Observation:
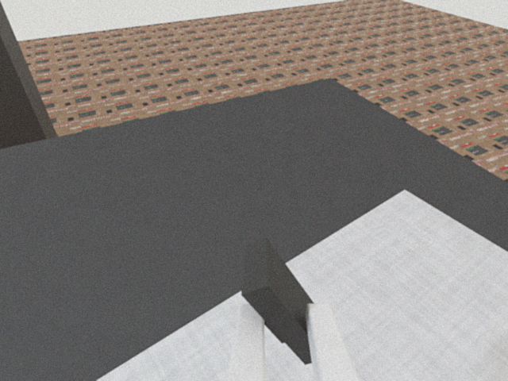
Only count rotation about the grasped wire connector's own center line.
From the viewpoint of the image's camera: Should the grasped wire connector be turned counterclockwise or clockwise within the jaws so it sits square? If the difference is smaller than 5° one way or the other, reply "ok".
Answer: clockwise
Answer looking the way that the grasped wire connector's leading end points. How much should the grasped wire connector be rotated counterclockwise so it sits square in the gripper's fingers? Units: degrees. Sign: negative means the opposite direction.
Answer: -28.6
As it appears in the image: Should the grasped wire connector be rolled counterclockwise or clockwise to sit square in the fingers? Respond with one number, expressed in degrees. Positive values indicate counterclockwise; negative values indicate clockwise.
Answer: -28.6
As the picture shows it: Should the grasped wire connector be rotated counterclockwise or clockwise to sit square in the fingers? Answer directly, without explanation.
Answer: clockwise
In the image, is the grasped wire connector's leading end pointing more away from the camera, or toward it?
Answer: away
